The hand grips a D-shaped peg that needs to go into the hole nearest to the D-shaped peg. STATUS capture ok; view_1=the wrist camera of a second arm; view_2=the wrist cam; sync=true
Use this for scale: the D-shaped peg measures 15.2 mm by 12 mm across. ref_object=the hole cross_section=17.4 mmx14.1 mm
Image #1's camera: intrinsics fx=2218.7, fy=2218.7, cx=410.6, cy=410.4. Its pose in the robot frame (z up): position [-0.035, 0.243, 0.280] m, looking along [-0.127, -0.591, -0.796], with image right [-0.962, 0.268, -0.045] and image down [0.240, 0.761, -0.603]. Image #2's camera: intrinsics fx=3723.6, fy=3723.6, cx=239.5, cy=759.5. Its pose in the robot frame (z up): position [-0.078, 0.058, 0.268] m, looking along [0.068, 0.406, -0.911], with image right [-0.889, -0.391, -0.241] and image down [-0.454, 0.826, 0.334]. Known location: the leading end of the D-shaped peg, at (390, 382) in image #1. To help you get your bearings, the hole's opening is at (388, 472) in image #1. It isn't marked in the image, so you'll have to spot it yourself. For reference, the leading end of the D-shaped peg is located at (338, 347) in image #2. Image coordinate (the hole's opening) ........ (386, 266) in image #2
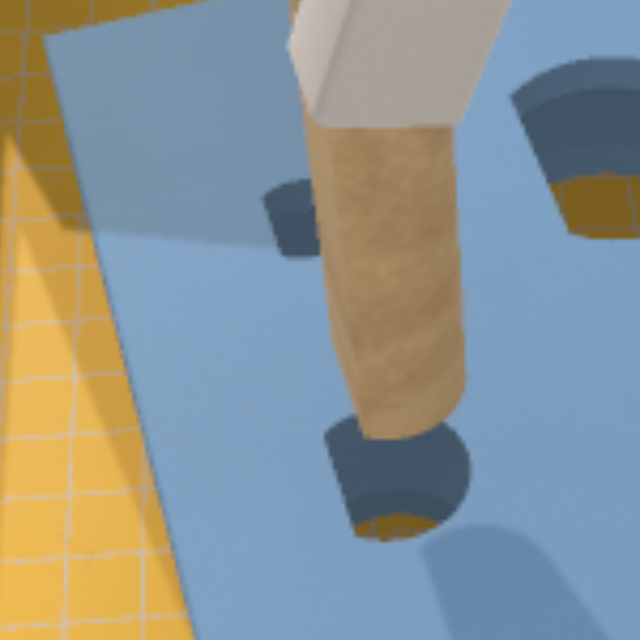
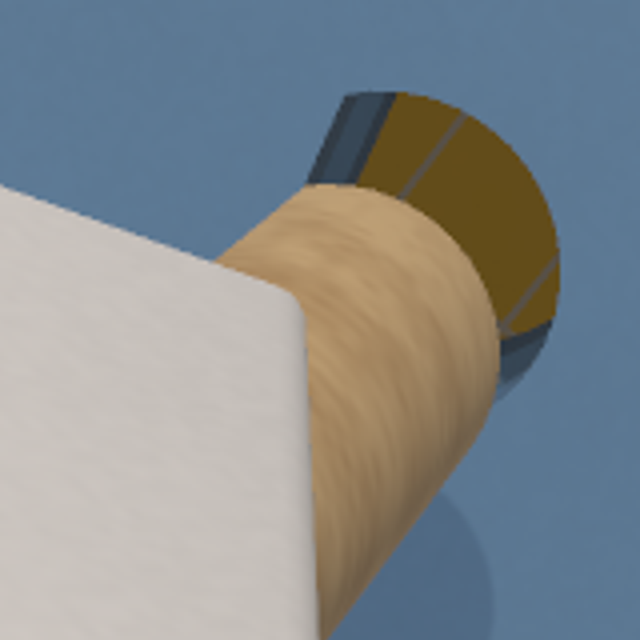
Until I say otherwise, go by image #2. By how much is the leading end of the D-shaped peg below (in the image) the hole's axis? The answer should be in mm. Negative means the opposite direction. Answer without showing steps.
0.4
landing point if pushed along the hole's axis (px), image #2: (404, 276)
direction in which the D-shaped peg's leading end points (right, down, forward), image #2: [0.25, -0.33, 0.91]
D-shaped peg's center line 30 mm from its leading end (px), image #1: (370, 174)
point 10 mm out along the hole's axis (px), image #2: (343, 312)
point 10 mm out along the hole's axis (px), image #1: (383, 414)
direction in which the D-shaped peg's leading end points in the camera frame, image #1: [0.05, 0.60, 0.80]
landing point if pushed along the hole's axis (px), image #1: (397, 470)
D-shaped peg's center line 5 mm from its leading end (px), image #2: (313, 372)
